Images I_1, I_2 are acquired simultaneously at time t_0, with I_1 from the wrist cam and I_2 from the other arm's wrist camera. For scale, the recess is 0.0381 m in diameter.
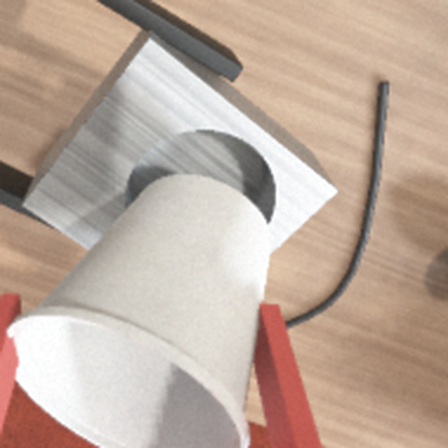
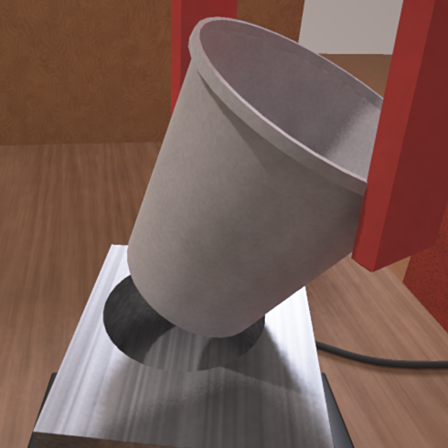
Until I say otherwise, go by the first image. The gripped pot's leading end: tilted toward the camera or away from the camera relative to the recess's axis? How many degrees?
toward, 14 degrees

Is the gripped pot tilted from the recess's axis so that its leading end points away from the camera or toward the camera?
toward

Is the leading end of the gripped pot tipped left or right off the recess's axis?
right

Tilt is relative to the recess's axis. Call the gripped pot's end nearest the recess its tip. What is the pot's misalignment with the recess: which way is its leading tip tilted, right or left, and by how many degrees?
Right, 25 degrees

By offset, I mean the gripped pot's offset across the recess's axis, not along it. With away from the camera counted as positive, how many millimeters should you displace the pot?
-2.8 mm

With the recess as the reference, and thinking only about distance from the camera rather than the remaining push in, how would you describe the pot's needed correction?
Closer to the camera
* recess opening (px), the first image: (199, 202)
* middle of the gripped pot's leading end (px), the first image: (200, 229)
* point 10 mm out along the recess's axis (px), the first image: (202, 220)
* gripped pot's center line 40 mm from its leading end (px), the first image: (136, 362)
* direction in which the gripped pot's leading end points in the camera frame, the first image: [0.42, -0.68, 0.60]
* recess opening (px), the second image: (183, 307)
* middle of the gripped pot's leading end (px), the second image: (194, 272)
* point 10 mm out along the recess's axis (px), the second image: (183, 273)
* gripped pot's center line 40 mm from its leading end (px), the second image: (292, 138)
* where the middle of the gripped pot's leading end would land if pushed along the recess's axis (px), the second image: (194, 304)
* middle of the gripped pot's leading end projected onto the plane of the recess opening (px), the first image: (198, 212)

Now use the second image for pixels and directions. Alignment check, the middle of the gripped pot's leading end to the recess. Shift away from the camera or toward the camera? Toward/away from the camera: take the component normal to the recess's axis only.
toward

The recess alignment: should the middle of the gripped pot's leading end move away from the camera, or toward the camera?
toward
